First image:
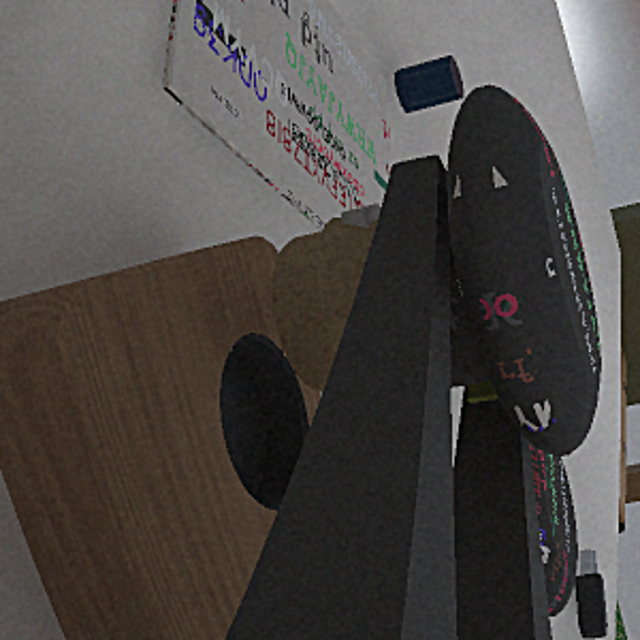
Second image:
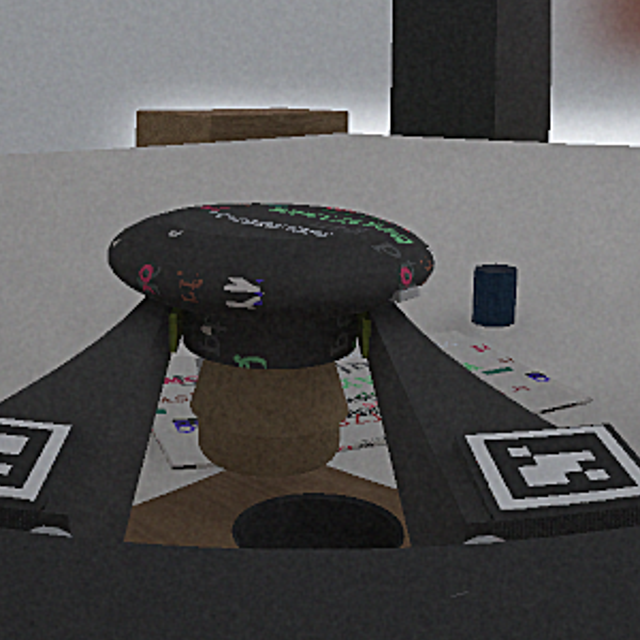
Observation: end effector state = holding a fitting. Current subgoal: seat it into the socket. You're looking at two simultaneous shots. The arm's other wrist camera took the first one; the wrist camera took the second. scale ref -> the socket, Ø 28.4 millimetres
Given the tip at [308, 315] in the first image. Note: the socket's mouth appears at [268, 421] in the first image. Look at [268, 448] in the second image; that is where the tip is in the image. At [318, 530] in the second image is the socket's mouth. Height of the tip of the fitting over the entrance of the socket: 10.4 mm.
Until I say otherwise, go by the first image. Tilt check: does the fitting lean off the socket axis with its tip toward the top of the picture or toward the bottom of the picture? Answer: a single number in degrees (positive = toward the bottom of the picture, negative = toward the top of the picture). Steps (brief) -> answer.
Tip at [308, 315]
30 mm back along its center line: [482, 279]
If it were straight, that would be at [482, 279]
The difference has a component of 0.0 px toward the top of the picture
At about 6.43 px/mm, that's 0.0 / 6.43 = 0.0 mm
Its back end leans asin(0.0 / 30) = 0° that way
=> 0

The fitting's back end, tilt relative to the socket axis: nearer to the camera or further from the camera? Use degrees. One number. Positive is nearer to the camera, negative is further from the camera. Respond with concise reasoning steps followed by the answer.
If it were straight, the fitting would be seen about 65° from end-on
It's seen about 65° from end-on
Its back end leans 65 - 65 = 0°
=> 0

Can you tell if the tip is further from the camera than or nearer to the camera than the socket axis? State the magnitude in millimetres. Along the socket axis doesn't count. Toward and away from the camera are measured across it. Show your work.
The first image: tip at [308, 315], socket at [268, 421]
The second image: tip at [268, 448], socket at [318, 530]
Let g be the gap along the axis, d the offset away from the first image's camera, and s the offset downward in the first image
s ≈ -16.2 mm
In the first image it looks 9.3 mm out along the axis: 0.88 g + 0.48 d + 0.03 s = 9.3
In the second image it looks -9.5 mm across the axis (right is positive): 0.76 d + 0.65 s = -9.5
Solving: g = 10.4 mm, d = 1.4 mm
=> 1.4 mm further

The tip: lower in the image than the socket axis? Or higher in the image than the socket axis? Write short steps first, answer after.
Tip at [308, 315], socket at [268, 421]
Gap along the axis ≈ 10.4 mm
Pushed straight in, it lands at [254, 326]
Its miss has a component of 95.9 px toward the top of the picture
Scale that way ≈ 5.93 px/mm
Offset = 95.9 / 5.93 = 16.2 mm
=> higher
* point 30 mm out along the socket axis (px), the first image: [437, 394]
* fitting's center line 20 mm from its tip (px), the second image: [269, 349]
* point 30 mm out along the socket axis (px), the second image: [321, 377]
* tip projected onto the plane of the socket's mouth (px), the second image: [268, 495]

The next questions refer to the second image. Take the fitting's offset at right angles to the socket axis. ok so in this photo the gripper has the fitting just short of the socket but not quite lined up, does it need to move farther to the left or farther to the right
farther to the right

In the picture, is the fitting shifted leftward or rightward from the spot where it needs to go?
It's shifted leftward.
